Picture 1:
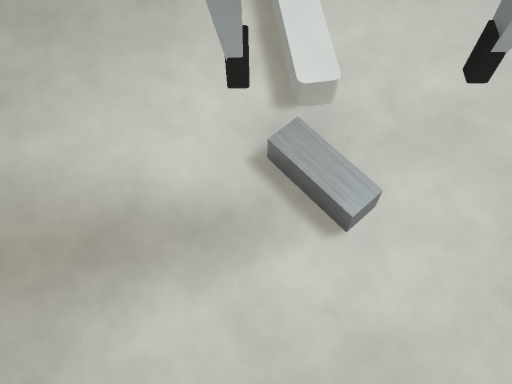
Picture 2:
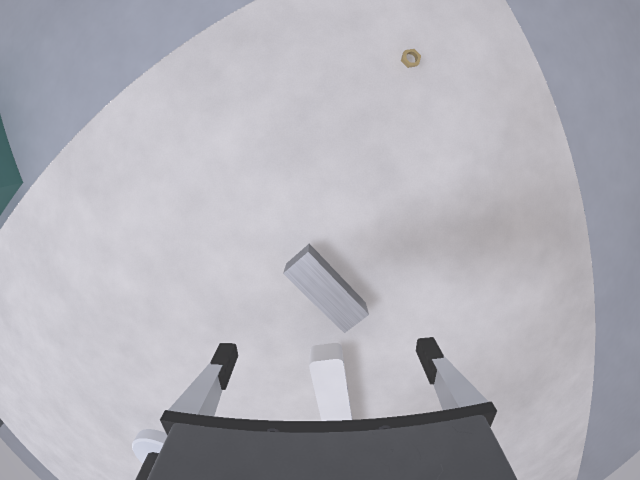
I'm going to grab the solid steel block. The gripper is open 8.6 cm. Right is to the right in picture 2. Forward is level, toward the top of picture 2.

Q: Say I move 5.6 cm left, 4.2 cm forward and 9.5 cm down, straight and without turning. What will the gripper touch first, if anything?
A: Nothing

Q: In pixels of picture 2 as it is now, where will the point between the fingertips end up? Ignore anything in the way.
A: [246, 219]

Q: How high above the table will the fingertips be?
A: 1.6 cm

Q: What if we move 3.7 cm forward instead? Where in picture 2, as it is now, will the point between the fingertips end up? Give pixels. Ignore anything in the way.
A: [327, 278]

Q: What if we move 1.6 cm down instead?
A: [326, 332]
